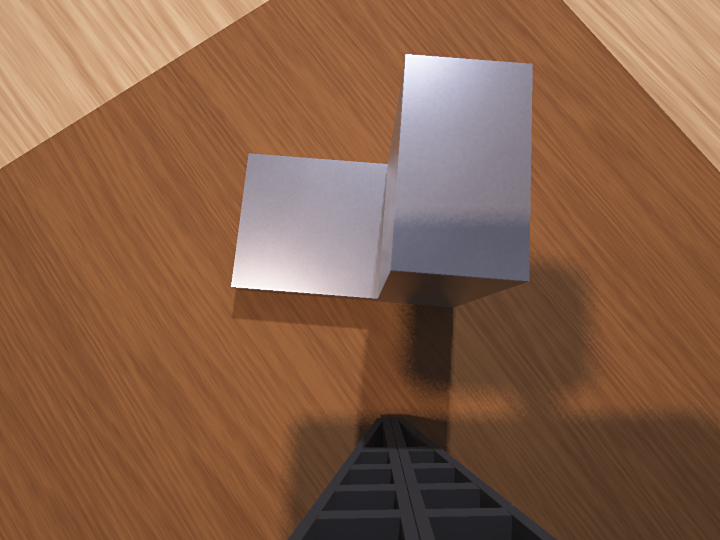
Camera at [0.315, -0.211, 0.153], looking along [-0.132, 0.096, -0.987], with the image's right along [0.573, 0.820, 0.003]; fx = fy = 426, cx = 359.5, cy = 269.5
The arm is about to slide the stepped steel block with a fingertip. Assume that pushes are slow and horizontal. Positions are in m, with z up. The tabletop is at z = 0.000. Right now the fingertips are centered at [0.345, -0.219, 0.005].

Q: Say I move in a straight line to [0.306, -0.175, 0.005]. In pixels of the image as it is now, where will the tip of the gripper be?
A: [427, 262]

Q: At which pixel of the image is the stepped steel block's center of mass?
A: [406, 215]

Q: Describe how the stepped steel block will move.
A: It slides, and turns counterclockwise by about 15° (seen from above).
